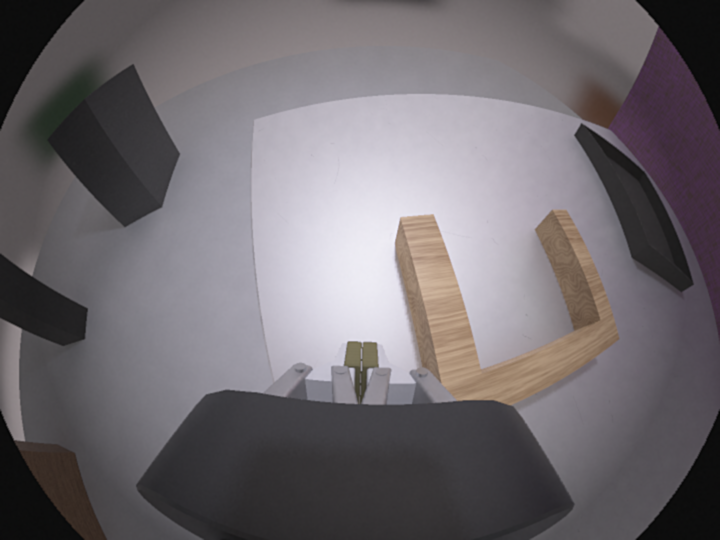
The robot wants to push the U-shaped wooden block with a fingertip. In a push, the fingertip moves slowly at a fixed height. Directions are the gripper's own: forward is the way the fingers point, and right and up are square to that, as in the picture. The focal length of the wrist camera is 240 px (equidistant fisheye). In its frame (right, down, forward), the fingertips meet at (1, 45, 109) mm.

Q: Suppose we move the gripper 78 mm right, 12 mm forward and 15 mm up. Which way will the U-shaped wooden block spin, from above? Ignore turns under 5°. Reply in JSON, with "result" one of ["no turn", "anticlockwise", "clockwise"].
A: {"result": "no turn"}
